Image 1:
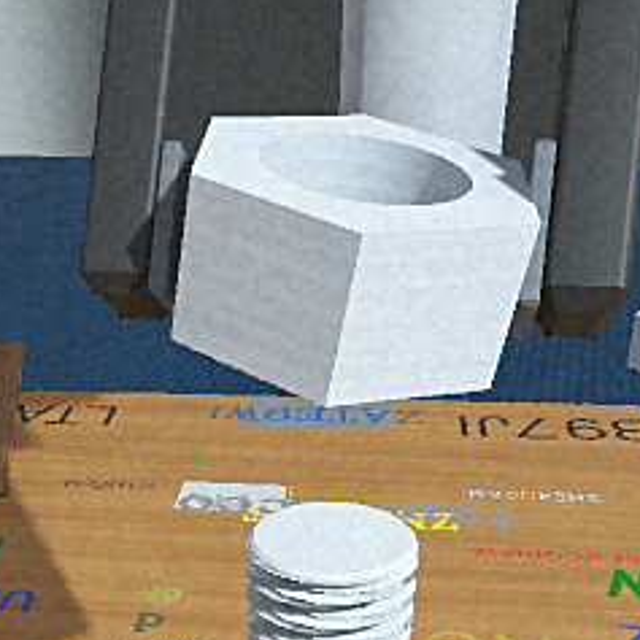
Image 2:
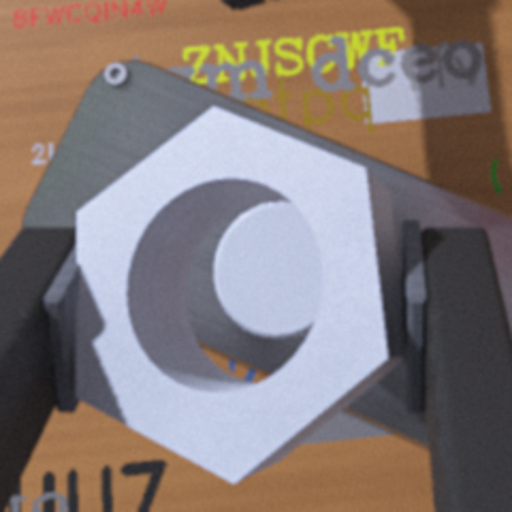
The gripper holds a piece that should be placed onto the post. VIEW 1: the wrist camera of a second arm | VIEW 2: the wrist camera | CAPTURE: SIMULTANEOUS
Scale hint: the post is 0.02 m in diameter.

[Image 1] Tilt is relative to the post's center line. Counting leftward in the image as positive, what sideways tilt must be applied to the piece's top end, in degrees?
9°

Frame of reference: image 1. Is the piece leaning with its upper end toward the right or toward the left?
Its upper end is leaning toward the right.

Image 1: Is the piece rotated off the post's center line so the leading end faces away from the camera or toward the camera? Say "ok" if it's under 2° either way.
away

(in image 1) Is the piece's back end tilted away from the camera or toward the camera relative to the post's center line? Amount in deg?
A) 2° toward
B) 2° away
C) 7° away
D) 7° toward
D

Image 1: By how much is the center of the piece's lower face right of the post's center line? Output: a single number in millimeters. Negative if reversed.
-1

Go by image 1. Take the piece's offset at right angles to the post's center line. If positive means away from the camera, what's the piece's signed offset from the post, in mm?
+2 mm

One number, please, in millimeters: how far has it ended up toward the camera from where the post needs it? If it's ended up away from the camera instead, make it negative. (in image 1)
-2 mm
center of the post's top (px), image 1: (332, 535)
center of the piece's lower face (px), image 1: (330, 327)
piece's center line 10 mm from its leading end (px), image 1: (349, 236)
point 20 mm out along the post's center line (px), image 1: (339, 368)
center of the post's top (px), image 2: (278, 268)
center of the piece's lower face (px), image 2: (269, 288)
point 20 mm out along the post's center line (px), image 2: (262, 274)
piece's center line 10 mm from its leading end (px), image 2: (243, 284)
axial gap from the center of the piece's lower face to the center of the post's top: 24 mm
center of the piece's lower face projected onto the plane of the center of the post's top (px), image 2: (287, 279)
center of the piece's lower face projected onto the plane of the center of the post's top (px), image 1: (322, 529)
